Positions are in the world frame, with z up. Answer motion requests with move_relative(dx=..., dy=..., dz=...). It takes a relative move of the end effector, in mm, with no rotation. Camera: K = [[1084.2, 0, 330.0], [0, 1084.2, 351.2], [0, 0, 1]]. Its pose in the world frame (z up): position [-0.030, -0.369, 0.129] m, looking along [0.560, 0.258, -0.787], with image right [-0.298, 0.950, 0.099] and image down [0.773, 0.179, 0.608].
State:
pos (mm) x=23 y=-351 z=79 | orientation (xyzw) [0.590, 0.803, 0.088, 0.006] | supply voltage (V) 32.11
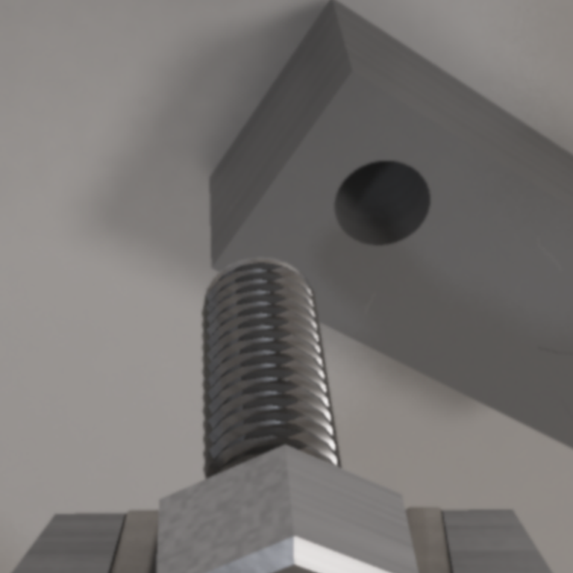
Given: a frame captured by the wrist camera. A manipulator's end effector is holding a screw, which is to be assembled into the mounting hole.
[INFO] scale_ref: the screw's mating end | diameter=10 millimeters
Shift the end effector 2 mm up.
move_relative(dx=0, dy=0, dz=2)

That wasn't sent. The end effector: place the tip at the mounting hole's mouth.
move_relative(dx=3, dy=17, dz=-30)

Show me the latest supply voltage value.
32.11 V
